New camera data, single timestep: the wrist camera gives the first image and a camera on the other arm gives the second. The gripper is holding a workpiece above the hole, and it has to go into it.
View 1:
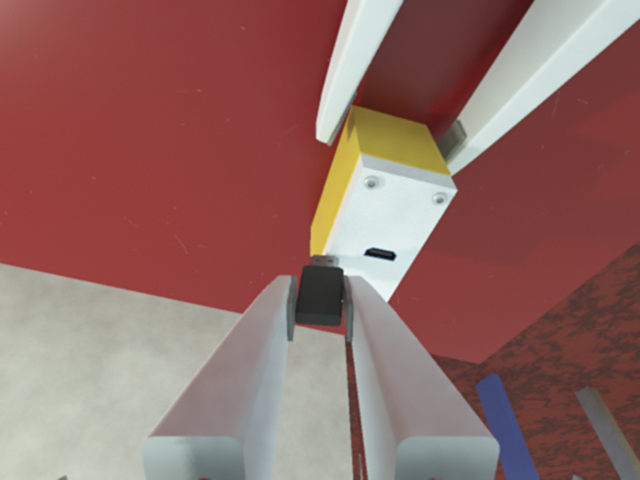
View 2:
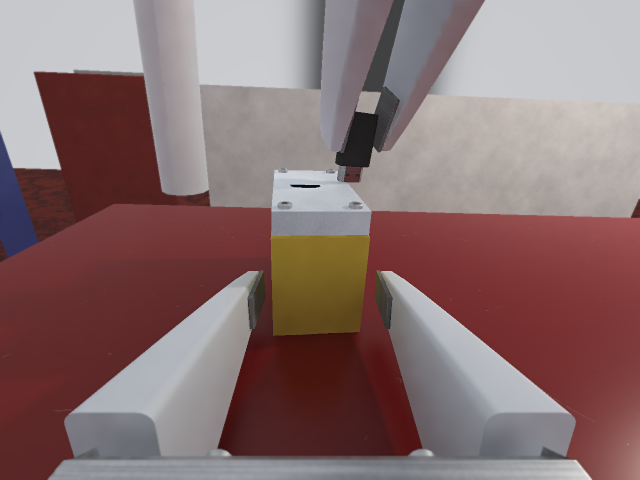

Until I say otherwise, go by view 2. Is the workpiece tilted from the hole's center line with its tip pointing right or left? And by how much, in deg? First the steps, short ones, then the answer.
Tip at [349, 181]
30 mm back along its center line: [358, 125]
If it were straight, that would be at [353, 125]
The difference has a component of 5.0 px right
At about 1.9 px/mm, that's 5.0 / 1.9 = 2.6 mm
Its back end leans asin(2.6 / 30) = 5° that way, so its tip points left
Answer: 5° left

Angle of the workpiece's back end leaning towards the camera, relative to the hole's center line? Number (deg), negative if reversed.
-1

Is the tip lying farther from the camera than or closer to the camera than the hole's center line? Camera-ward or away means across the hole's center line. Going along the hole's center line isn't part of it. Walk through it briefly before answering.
View 2: tip at [349, 181], hole at [305, 186]
View 1: tip at [324, 258], hole at [381, 253]
Let g be the gap along the axis, d the offset away from view 2's camera, and s the offset to the right in view 2
s ≈ 24.0 mm
In view 2 it looks 3.3 mm out along the axis: 0.97 g + 0.24 d - 0.02 s = 3.3
In view 1 it looks -26.9 mm across the axis (right is positive): -0.61 d - 0.79 s = -26.9
Solving: g = 0.7 mm, d = 13.0 mm
Answer: Farther

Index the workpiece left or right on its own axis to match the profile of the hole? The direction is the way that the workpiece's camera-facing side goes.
Left
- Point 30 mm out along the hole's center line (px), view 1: [390, 303]
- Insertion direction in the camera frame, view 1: [0.00, -0.67, 0.75]
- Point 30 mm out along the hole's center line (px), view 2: [306, 126]
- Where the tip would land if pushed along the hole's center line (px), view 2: [349, 182]
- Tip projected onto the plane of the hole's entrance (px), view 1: [324, 257]
